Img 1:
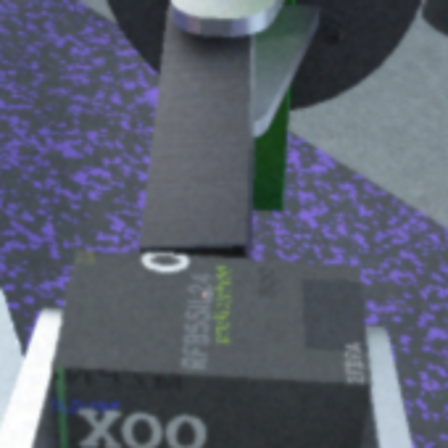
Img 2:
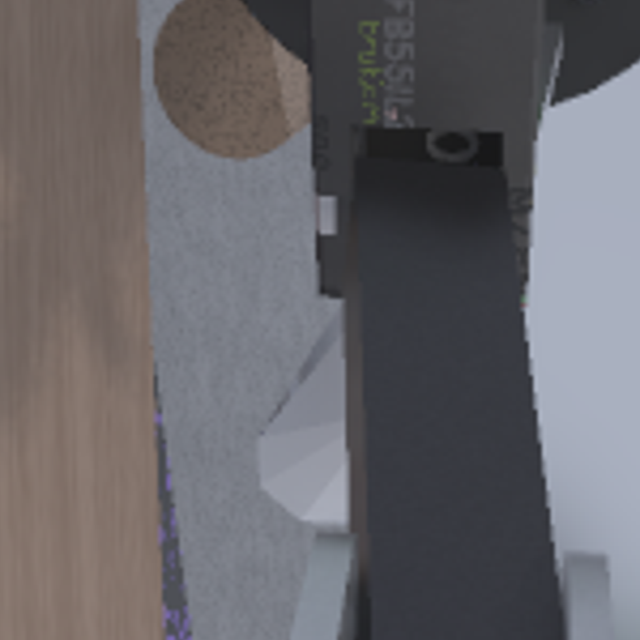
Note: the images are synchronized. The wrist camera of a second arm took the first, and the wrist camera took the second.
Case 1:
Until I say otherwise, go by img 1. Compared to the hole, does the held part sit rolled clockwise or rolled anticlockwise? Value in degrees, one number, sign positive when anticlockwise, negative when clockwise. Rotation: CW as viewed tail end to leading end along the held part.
-6
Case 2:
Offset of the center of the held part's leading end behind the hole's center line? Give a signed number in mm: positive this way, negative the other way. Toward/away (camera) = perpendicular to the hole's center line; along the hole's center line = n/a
0
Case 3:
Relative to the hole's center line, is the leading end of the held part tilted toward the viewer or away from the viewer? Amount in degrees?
6° away
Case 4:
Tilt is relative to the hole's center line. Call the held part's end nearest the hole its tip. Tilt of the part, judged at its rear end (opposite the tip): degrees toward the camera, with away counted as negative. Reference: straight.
6°
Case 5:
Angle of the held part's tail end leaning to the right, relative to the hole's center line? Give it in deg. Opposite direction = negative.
0
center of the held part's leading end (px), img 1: (196, 286)
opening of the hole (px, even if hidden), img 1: (179, 322)
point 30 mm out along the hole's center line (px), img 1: (189, 215)
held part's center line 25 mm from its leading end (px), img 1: (203, 188)
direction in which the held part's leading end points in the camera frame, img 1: [-0.05, 0.75, -0.66]
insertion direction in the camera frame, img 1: [-0.05, 0.68, -0.73]
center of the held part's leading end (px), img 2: (422, 226)
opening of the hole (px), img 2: (426, 196)
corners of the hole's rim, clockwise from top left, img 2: (351, 126), (501, 133), (496, 262), (355, 255)
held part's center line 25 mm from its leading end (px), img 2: (432, 370)
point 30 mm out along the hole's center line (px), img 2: (407, 360)
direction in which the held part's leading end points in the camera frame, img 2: [-0.05, -0.77, 0.64]
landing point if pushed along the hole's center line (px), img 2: (427, 179)
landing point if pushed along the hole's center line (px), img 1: (193, 322)
